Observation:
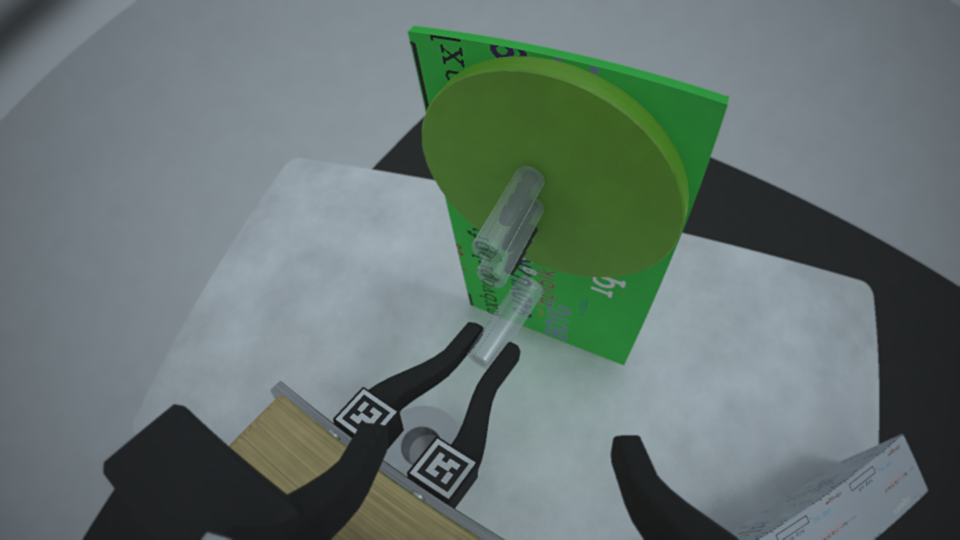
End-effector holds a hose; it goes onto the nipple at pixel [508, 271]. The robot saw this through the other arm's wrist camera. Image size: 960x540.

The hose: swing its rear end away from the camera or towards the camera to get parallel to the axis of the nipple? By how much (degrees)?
2° towards
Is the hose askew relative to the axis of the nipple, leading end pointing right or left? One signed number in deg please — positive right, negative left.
6
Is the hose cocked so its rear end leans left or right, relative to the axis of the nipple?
Left
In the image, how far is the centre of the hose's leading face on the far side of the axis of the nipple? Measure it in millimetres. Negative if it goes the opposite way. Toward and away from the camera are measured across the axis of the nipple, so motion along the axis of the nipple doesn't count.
-3.0
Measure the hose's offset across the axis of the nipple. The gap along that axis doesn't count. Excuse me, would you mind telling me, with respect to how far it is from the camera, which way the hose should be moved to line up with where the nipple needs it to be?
Farther from the camera
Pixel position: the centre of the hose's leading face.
(531, 285)
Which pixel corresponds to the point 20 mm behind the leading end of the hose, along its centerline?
(506, 322)
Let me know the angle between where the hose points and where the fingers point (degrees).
13
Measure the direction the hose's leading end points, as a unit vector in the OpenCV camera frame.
[0.54, -0.74, 0.40]
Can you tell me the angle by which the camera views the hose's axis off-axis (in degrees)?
64
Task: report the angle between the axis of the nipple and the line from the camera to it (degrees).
62
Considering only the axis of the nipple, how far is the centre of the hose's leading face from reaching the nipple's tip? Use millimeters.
2.2 mm
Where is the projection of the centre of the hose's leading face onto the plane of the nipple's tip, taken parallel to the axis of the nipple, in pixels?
(533, 280)
